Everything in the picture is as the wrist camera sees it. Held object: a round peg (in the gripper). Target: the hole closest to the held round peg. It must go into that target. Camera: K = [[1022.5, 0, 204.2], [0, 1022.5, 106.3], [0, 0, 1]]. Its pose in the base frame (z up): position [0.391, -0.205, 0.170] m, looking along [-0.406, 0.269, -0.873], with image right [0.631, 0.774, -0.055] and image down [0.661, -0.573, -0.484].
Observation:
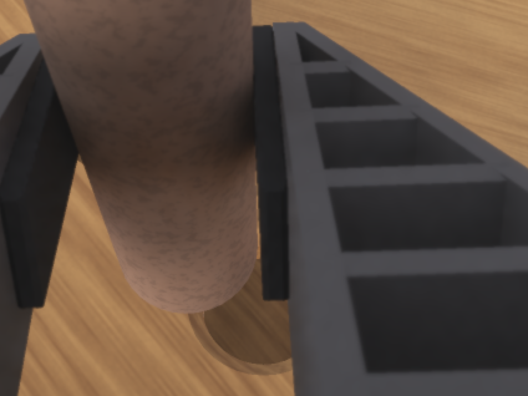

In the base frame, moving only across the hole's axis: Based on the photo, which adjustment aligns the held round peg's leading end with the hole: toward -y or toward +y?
+y
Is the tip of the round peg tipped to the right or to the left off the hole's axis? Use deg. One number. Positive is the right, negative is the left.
0
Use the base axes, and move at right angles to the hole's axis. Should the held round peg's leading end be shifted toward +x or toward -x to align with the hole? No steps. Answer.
+x
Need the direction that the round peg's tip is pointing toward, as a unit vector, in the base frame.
[0.00, 0.00, -1.00]
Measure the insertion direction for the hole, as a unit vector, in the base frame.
[0.00, 0.00, -1.00]
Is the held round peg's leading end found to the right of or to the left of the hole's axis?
left
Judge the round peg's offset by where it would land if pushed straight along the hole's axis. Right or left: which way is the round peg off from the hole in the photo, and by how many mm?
Left, 8.7 mm
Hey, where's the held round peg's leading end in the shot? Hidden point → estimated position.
(187, 245)
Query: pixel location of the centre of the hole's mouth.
(262, 299)
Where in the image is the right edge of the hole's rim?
(323, 293)
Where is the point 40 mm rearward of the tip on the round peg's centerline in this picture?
(154, 70)
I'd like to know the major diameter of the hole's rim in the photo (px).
123 px
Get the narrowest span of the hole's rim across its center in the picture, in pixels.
118 px
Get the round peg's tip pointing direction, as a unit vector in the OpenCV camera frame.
[0.05, 0.48, 0.87]
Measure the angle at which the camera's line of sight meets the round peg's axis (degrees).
22°
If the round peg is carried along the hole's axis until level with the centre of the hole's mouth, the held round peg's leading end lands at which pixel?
(198, 303)
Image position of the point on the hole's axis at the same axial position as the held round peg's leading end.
(261, 240)
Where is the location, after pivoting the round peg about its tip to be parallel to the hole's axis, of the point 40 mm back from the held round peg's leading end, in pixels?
(154, 70)
